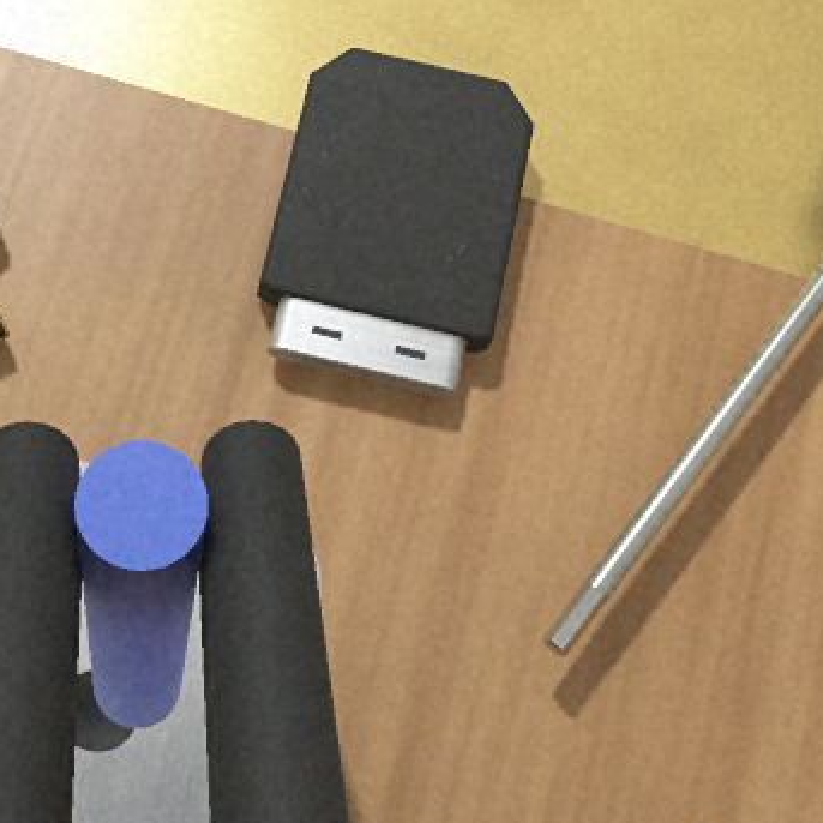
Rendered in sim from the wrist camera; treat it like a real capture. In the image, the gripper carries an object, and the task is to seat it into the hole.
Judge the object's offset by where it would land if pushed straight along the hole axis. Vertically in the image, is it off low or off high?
Low

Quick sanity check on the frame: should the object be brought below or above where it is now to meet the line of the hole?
Above

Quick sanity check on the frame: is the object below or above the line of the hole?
Below

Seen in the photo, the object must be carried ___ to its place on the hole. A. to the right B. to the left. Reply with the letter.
B

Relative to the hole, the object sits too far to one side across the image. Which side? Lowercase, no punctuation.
right
